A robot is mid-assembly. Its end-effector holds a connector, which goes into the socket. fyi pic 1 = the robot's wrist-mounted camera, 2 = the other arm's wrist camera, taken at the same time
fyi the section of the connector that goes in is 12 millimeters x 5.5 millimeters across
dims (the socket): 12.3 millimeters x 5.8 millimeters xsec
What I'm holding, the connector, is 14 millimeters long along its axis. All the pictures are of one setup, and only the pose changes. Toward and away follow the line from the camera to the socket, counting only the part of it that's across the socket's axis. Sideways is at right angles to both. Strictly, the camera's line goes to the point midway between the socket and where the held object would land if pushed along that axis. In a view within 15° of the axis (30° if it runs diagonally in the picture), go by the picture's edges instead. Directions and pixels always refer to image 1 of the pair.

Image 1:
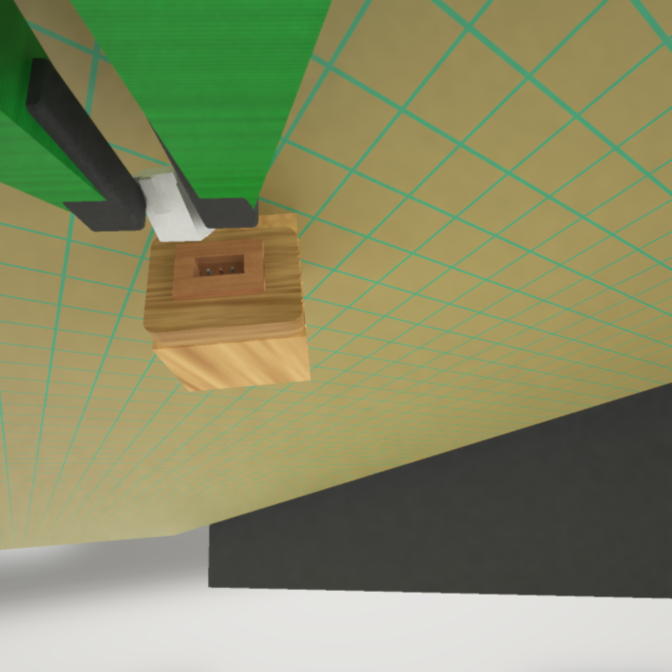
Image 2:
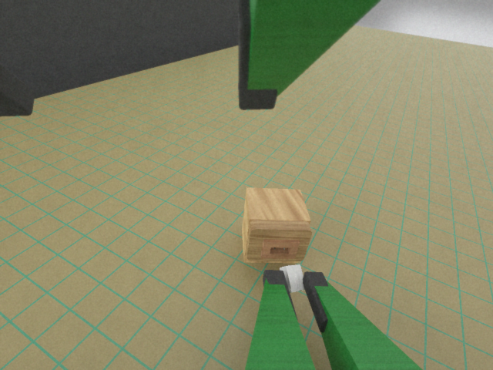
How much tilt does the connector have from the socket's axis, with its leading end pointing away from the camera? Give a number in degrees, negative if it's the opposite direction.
-31

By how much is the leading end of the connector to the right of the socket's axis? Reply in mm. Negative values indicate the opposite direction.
-3.8
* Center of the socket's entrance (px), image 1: [218, 265]
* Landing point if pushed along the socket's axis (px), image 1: [201, 266]

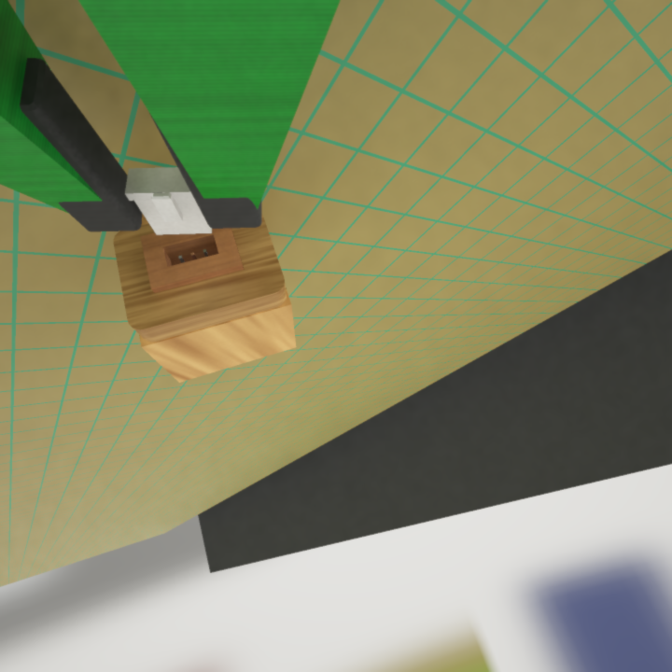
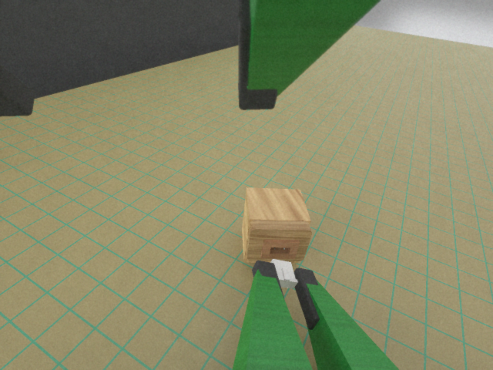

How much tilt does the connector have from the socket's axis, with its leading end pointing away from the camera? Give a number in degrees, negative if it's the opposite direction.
1

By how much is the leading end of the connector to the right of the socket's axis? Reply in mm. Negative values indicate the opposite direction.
1.4
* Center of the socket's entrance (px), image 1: [190, 250]
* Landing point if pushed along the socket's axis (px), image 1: [195, 246]

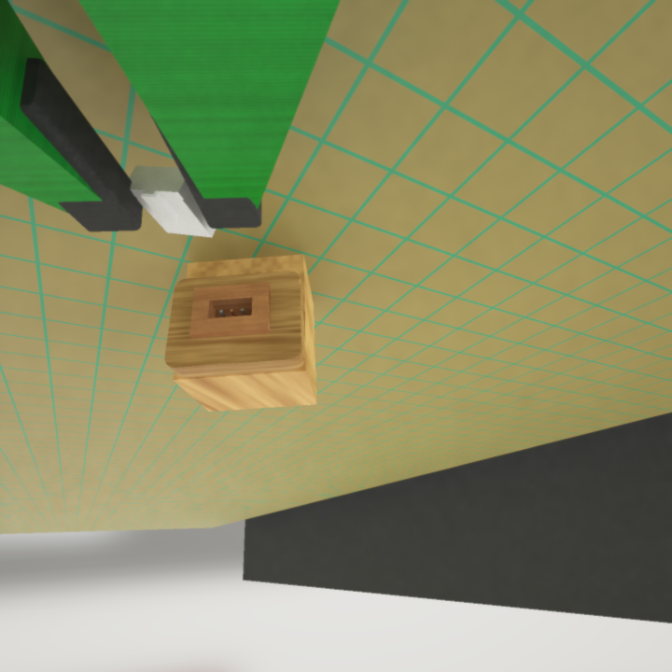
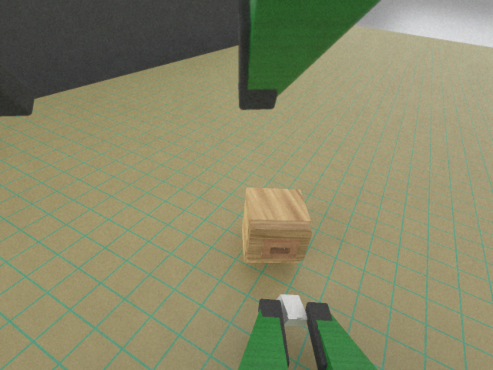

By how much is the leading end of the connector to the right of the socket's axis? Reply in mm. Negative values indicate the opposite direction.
1.8
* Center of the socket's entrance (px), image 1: [230, 307]
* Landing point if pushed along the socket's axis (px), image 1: [230, 293]

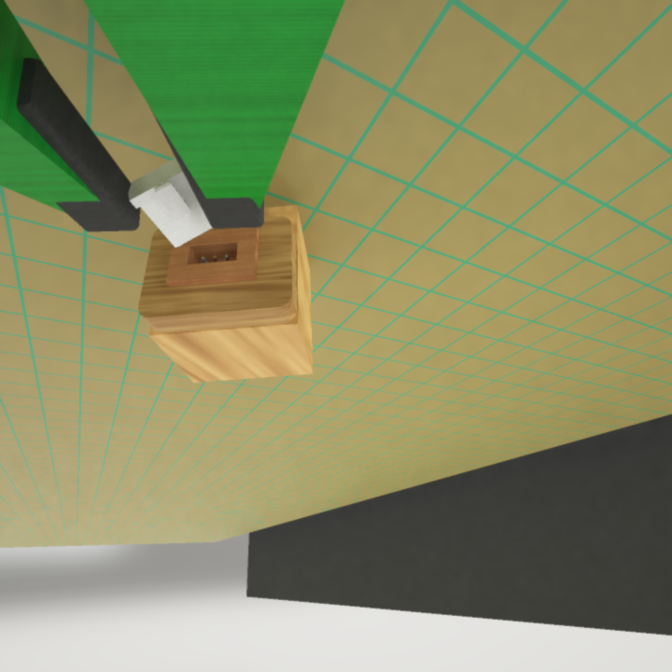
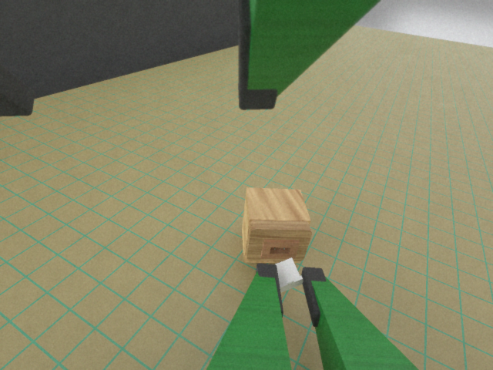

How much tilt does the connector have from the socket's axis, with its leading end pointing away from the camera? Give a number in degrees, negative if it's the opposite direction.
-9
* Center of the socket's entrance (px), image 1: [212, 253]
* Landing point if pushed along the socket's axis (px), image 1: [214, 260]

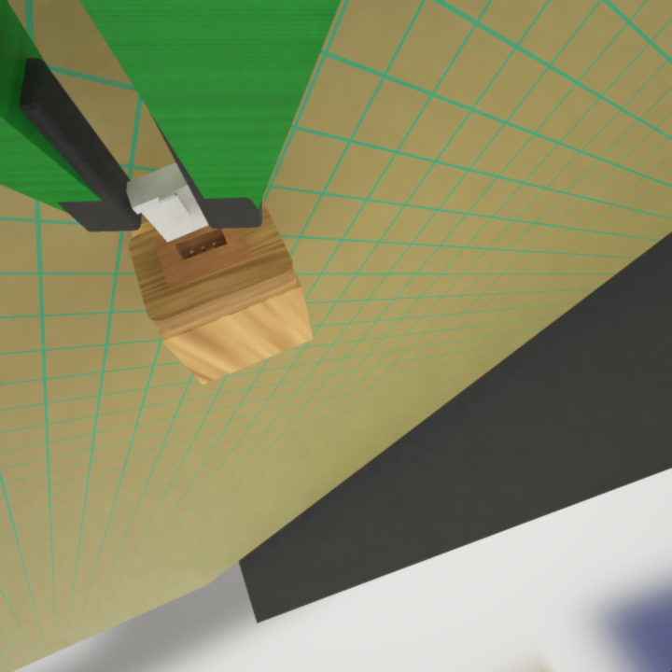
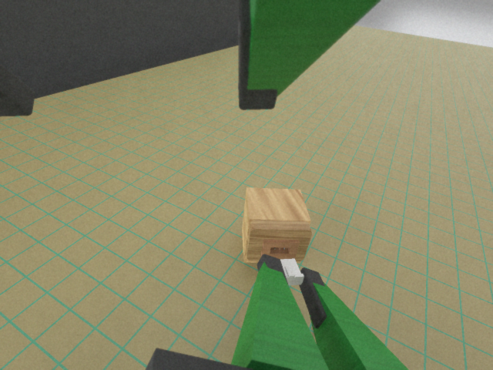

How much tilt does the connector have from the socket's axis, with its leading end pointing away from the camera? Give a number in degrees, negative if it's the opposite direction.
9
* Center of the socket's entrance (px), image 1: [200, 244]
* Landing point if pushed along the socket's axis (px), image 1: [206, 255]
